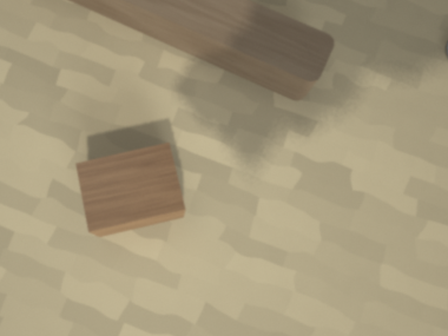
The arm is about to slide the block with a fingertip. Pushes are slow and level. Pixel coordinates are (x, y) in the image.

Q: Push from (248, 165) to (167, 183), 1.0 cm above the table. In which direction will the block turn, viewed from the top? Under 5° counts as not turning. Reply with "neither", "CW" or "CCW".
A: neither
